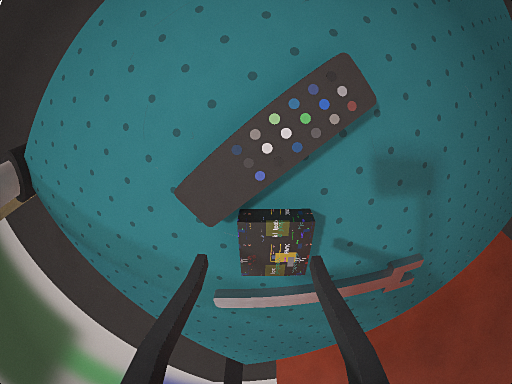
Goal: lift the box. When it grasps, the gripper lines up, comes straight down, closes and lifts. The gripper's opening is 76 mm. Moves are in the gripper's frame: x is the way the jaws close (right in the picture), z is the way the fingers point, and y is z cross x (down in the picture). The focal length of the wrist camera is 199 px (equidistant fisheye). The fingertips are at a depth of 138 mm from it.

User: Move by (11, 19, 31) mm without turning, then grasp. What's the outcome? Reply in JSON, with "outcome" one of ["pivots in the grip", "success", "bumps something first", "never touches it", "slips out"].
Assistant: {"outcome": "success"}

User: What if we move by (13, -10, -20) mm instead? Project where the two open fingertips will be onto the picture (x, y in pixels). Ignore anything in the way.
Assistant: (218, 271) and (337, 270)

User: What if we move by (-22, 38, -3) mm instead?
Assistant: (189, 290) and (277, 295)
